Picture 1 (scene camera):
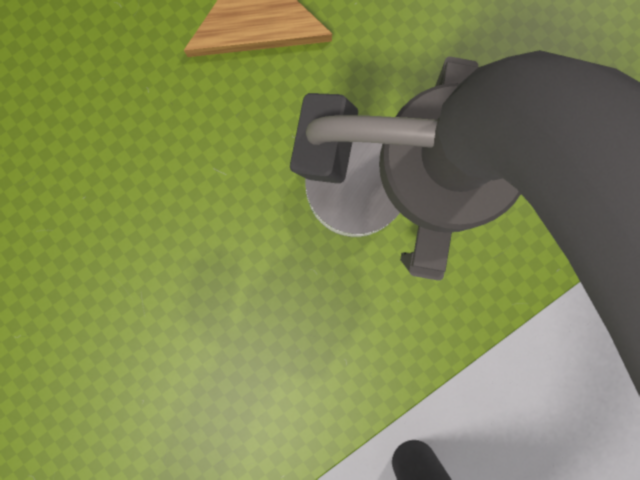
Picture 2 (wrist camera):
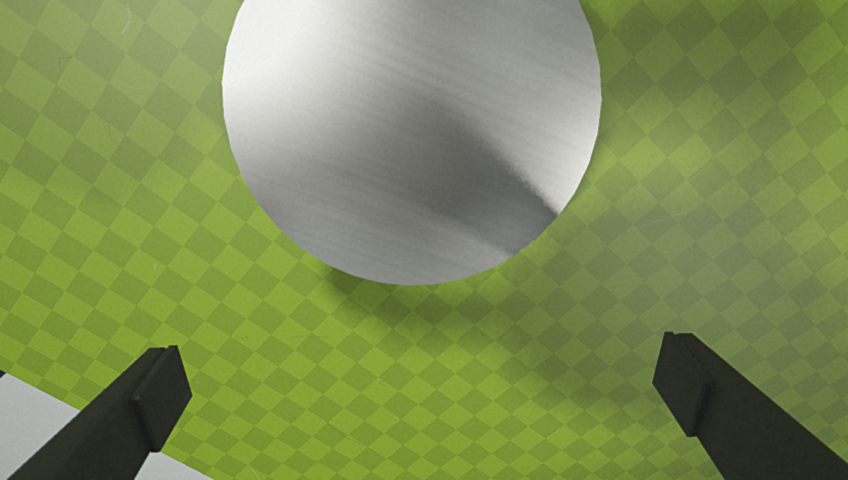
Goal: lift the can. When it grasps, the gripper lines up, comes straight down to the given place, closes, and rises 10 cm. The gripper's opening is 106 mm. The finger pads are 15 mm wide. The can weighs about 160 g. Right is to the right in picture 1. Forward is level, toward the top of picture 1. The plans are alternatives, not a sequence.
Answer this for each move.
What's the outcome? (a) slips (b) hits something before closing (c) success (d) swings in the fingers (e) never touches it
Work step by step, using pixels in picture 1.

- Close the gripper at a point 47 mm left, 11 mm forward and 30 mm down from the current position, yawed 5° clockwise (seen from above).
Open fingertips: [341, 240] and [375, 117]
Their height above the table: 29 mm
Way in: clear.
The fingers overlap it by 6 mm from their tips.
Width at the pads: 84 mm
Once gripped, the pads press on it head-on.
Weight: about 160 g
Center of mass: [356, 185], 0 mm horizontally from the middle of where it's gripped
The pads can hold that.
Answer: c

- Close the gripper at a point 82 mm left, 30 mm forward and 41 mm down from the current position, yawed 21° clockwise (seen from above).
Open fingertips: [282, 212] and [347, 105]
Their height above the table: 19 mm
Way in: clear.
The fingers overlap it by 16 mm from their tips.
They meet a corner or a slope.
That's too steep for friction to hold.
Answer: a

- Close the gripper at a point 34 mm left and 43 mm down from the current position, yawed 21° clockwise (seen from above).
Open fingertips: [340, 248] and [404, 141]
Their height above the table: 17 mm
Way in: clear.
The fingers overlap it by 18 mm from their tips.
Width at the pads: 82 mm
Once gripped, the pads press on it about 10° from head-on.
Weight: about 160 g
Center of mass: [356, 185], 16 mm horizontally from the middle of where it's gripped
The pads can hold that.
Answer: c

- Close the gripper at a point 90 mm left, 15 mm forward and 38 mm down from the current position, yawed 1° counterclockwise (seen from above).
Open fingertips: [295, 238] and [316, 115]
Their height above the table: 21 mm
Way in: clear.
The fingers overlap it by 14 mm from their tips.
They meet a corner or a slope.
That's too steep for friction to hold.
Answer: a

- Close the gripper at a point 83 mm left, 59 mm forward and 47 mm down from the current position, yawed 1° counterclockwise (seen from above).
Open fingertips: [304, 186] and [325, 66]
Their height above the table: 12 mm
Way in: a finger hits the can at [305, 183].
Answer: b
